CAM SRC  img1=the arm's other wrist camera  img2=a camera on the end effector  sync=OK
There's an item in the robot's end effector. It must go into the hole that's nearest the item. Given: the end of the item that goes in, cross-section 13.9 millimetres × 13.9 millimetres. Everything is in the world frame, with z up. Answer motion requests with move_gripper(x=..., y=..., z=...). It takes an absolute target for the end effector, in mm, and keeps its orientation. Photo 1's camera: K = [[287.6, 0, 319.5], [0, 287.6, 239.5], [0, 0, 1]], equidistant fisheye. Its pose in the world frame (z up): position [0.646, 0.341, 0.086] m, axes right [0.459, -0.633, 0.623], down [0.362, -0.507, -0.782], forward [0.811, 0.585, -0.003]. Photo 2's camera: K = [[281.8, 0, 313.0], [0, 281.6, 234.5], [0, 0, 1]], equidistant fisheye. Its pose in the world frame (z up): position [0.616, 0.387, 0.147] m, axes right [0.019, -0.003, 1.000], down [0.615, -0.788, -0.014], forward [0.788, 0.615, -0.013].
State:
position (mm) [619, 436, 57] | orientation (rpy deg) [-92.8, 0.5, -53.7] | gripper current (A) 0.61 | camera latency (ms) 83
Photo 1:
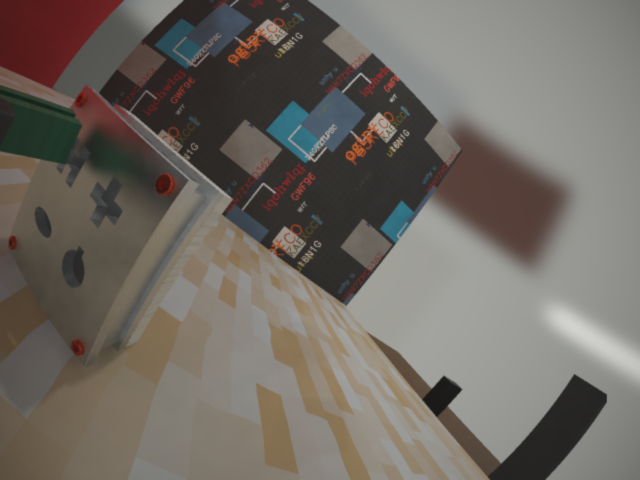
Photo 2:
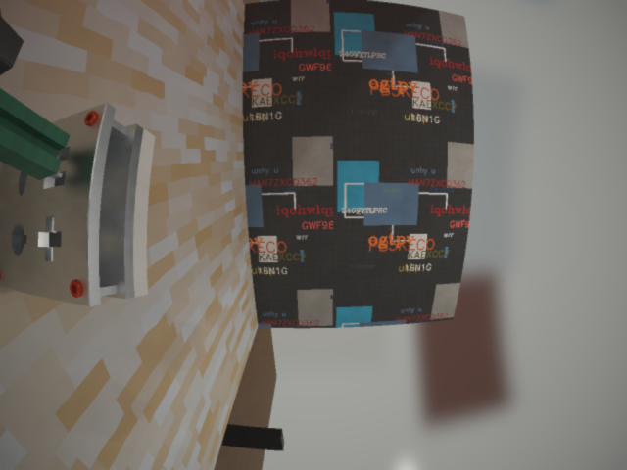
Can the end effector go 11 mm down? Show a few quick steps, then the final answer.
Now at [619, 436, 57]
Move by [0, 0, -11]
x: 619 + 0 = 619
y: 436 + 0 = 436
z: 57 - 11 = 46
Answer: move_gripper(x=619, y=436, z=46)
